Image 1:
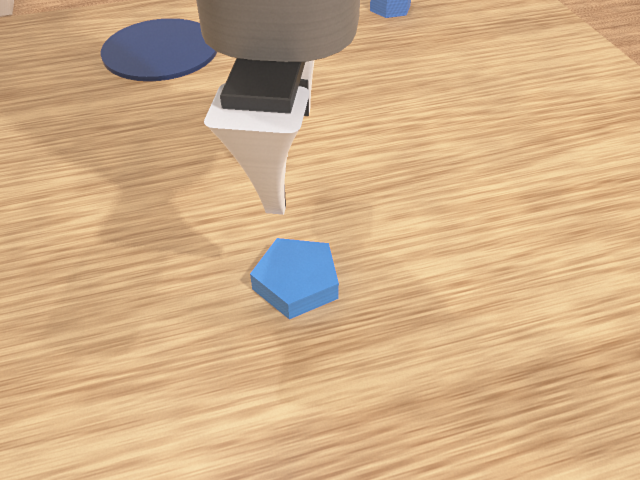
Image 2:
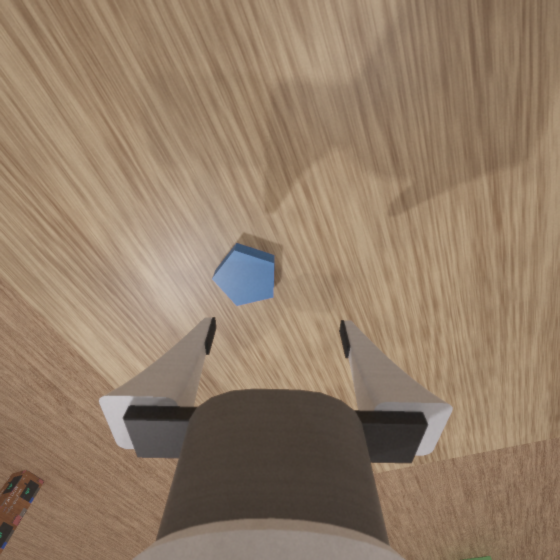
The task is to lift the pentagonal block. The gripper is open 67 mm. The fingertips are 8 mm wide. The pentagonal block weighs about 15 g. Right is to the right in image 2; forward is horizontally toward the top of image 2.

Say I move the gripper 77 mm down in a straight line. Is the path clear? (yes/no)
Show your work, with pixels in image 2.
Path of the gripper's tip: (278, 323) to (279, 258)
Height above the table: 64 mm to -12 mm
After 53 mm, a finger hits the pentagonal block at (230, 277).
Answer: no
